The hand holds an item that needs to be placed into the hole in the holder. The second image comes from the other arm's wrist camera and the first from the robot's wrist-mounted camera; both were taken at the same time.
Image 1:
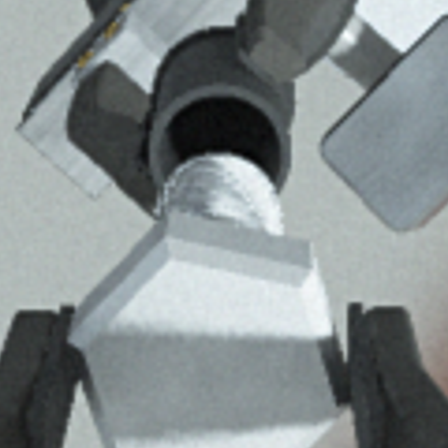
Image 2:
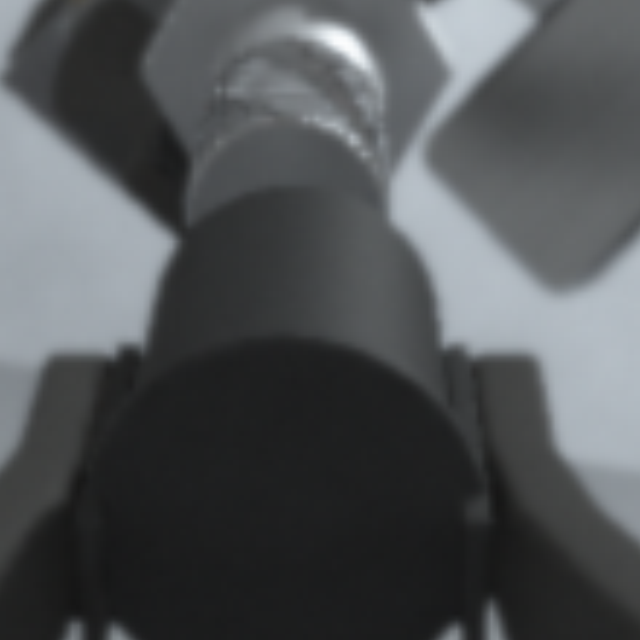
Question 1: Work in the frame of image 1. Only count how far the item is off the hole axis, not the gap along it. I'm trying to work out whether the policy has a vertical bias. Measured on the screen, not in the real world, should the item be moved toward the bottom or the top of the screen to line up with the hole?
Top
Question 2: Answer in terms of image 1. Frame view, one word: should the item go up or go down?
up
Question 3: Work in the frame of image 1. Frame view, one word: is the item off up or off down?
down
